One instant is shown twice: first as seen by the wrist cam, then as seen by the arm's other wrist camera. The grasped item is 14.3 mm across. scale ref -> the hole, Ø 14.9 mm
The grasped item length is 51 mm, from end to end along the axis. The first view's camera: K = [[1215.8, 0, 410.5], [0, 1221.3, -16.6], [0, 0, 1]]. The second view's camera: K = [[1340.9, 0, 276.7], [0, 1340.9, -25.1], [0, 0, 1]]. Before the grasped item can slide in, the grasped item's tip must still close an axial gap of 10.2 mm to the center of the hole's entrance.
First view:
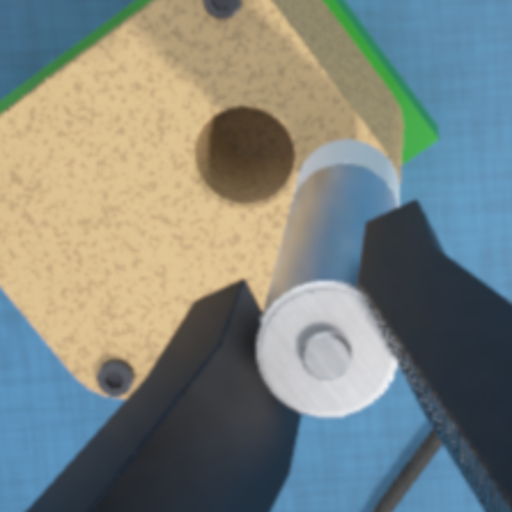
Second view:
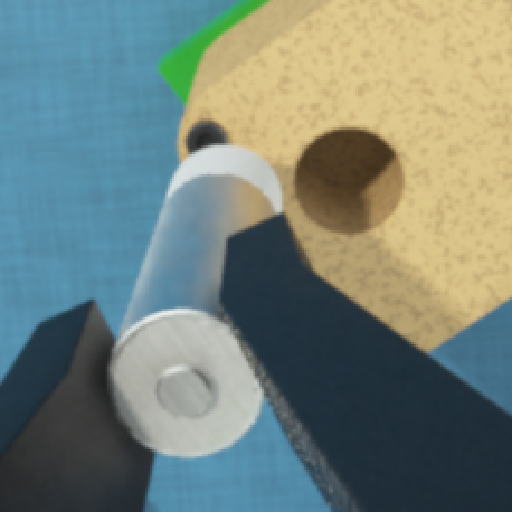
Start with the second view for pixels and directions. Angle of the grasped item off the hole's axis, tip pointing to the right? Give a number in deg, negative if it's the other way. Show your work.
Tip at [225, 198]
50 mm back along its center line: [184, 386]
If it were straight, that would be at [197, 381]
The difference has a component of 12.6 px to the left
At about 11.16 px/mm, that's 12.6 / 11.16 = 1.1 mm
Its rear end leans asin(1.1 / 50) = 1° that way, so its tip points to the right
So: 1
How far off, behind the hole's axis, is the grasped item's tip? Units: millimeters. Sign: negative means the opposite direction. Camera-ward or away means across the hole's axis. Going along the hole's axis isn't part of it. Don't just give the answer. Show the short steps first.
The second view: tip at [225, 198], hole at [349, 183]
The first view: tip at [347, 188], hole at [244, 156]
Let g be the gap along the axis, d the offset away from the second view's camera, and s the offset to the right in the second view
s ≈ -16.0 mm
In the second view it looks 0.0 mm out along the axis: 0.32 g + 0.94 d + 0.13 s = 0.0
In the first view it looks -2.1 mm out along the axis: 0.33 g - 0.85 d + 0.41 s = -2.1
Solving: g = 10.2 mm, d = -1.3 mm
So: -1.3
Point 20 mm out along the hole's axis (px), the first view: [221, 203]
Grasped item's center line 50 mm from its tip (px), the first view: [327, 351]
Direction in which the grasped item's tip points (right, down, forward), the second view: [0.04, -0.17, 0.98]
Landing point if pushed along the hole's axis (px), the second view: [229, 173]
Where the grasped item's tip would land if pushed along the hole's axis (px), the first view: [352, 165]
